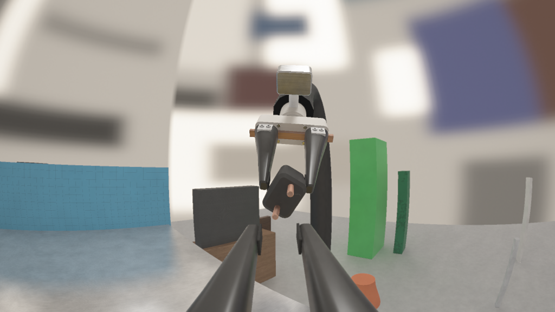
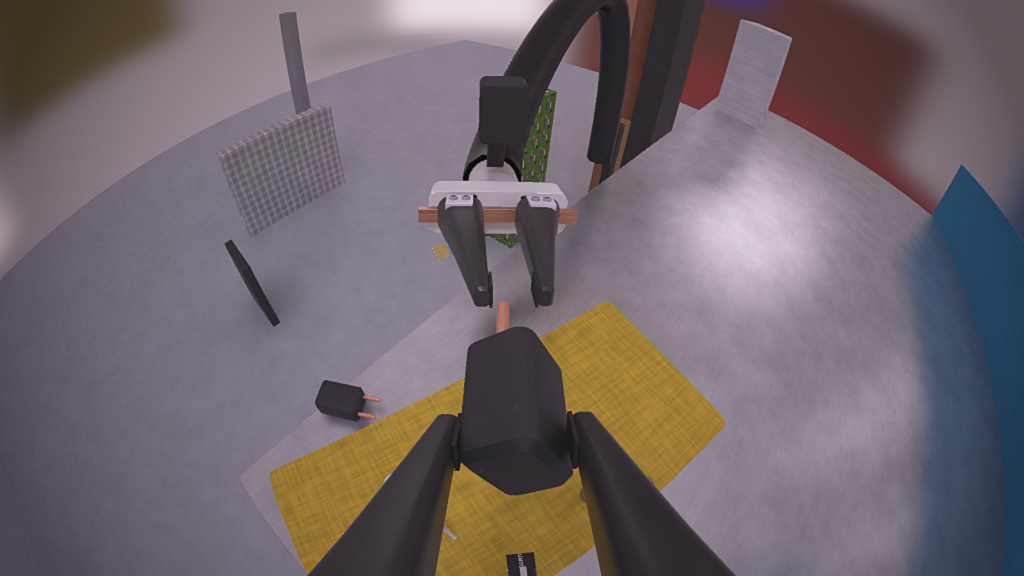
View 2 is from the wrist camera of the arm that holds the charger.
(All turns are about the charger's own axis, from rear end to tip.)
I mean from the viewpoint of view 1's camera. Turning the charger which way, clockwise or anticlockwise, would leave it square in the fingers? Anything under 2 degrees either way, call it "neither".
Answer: Anticlockwise
